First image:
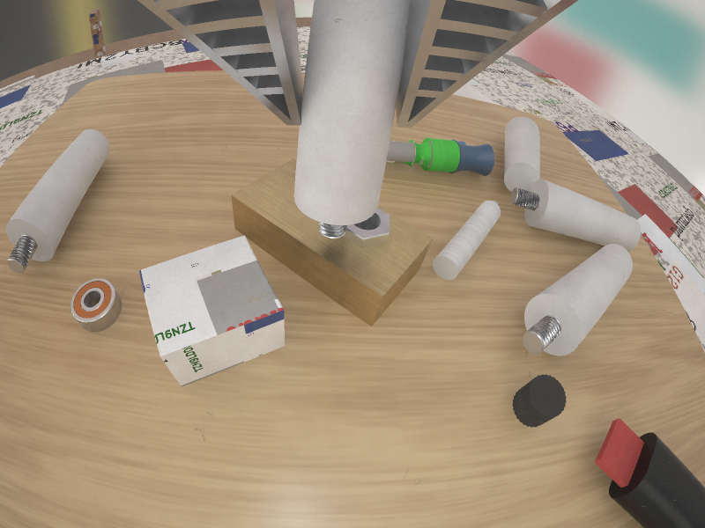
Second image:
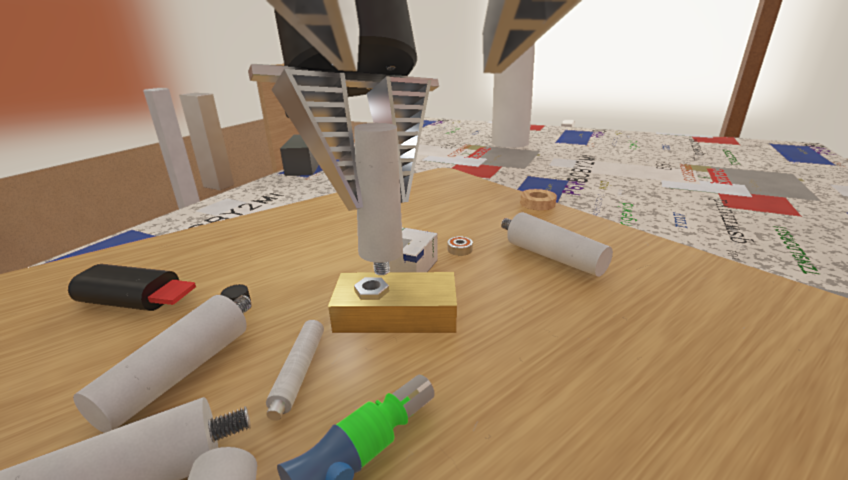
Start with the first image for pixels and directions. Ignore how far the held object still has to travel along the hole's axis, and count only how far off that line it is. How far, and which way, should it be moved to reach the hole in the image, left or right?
11 mm right
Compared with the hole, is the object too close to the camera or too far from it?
Too close
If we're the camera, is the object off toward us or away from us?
toward us
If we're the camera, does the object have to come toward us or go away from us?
away from us
